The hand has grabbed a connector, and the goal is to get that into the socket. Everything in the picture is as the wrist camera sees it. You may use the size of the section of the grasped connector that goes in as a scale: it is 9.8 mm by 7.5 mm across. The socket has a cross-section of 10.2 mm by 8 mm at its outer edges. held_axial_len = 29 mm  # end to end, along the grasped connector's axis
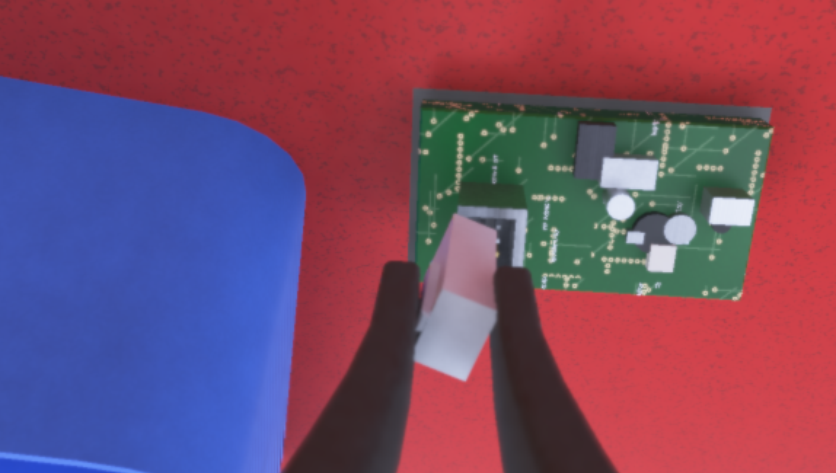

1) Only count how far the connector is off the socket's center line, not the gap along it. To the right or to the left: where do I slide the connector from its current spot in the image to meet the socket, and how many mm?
To the right, 4 mm
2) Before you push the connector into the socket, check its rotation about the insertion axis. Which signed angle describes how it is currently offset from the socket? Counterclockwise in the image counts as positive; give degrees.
-20.2°
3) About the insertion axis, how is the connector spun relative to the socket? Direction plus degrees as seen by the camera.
CW 20.2°
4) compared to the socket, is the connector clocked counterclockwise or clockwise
clockwise
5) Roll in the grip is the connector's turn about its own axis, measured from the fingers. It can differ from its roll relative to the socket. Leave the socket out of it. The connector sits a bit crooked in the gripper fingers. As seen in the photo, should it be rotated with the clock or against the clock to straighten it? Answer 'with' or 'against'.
against
